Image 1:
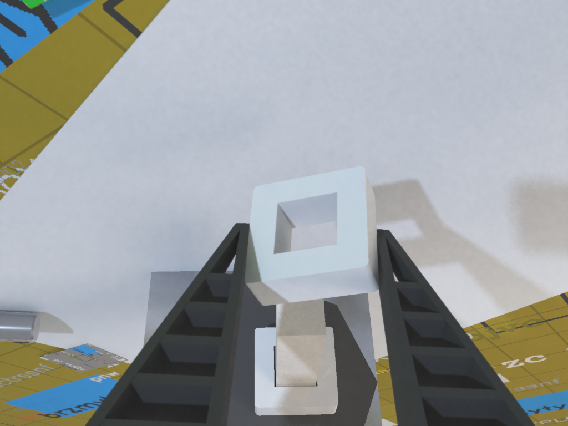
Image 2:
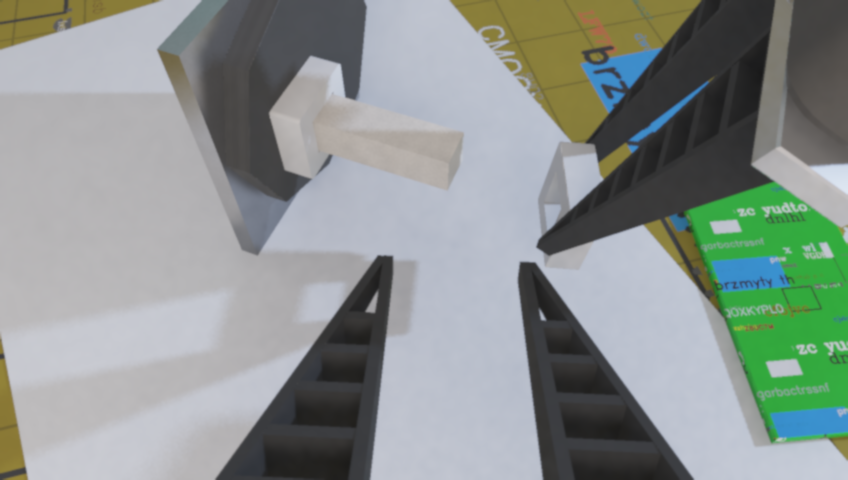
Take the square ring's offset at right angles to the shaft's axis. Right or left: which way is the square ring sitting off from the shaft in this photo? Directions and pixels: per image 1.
right
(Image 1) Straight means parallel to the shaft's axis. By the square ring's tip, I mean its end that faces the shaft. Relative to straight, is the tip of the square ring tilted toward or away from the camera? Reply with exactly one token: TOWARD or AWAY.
TOWARD
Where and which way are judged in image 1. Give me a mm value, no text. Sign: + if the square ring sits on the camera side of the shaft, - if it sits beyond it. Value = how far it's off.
-3
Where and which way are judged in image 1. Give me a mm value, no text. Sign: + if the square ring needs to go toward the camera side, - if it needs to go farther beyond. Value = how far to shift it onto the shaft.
3
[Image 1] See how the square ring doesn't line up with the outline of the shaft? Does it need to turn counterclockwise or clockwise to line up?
counterclockwise
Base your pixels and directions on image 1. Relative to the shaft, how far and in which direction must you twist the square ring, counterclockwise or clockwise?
Twist it 3.7° counterclockwise.
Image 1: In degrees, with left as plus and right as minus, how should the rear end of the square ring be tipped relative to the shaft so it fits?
-21.2°
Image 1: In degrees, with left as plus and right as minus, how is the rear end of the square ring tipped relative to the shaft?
+21.2°
